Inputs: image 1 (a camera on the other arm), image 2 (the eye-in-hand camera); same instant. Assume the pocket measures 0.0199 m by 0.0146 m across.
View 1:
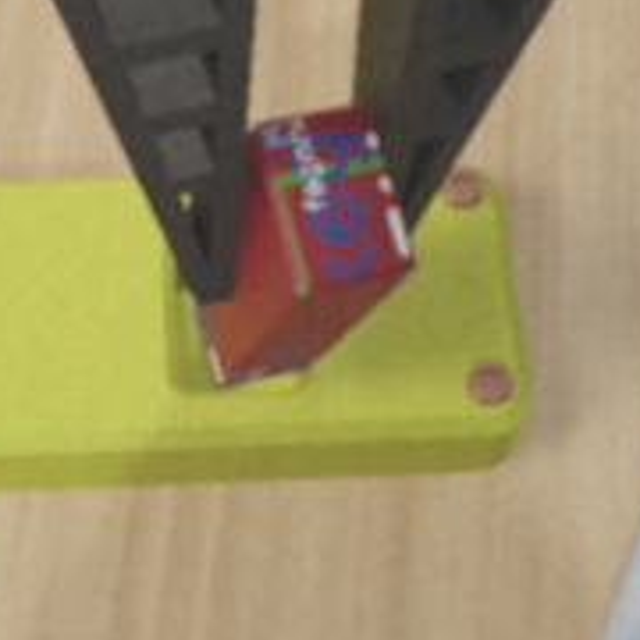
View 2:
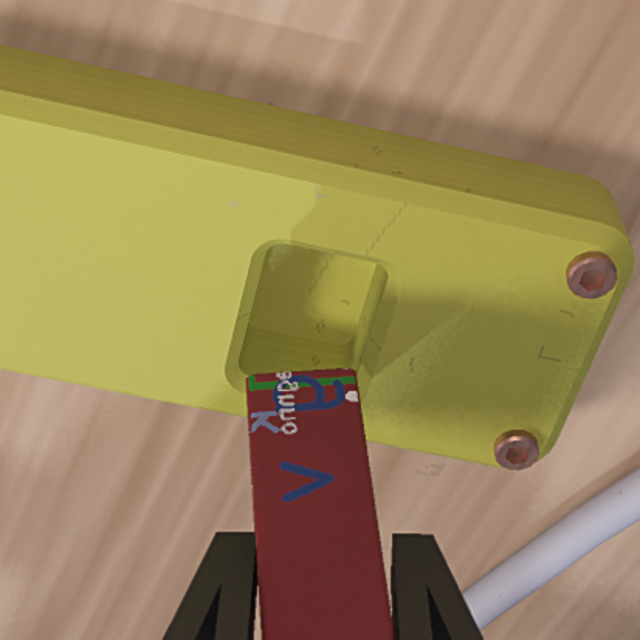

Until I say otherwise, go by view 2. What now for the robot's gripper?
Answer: Swing the held piece's back end 7° left and 14° towards the camera, pivoting on its tip. Twist it 13° clockwise, as seen from its back end. Move the held piece 4.9 mm towards the camera. Then guide it straight in.
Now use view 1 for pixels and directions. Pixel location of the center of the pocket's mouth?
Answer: [236, 311]
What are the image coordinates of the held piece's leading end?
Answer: [243, 309]
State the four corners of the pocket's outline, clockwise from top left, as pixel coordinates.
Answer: [172, 242], [291, 237], [303, 383], [180, 388]
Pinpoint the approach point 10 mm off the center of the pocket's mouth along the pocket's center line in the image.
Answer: [239, 271]
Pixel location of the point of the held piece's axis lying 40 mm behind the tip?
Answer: [333, 196]
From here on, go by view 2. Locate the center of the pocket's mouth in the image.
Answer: [310, 329]
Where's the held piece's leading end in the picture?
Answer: [300, 413]
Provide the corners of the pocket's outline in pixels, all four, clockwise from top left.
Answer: [268, 247], [392, 273], [350, 404], [234, 381]
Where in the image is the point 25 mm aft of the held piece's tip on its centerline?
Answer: [321, 616]
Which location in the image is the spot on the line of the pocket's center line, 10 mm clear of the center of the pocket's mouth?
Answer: [308, 380]
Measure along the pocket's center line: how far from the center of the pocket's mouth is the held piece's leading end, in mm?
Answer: 9.9 mm
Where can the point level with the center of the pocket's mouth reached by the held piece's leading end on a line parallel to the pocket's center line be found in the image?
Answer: [303, 361]
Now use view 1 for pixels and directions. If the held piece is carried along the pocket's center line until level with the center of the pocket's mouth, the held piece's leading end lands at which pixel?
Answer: [241, 347]
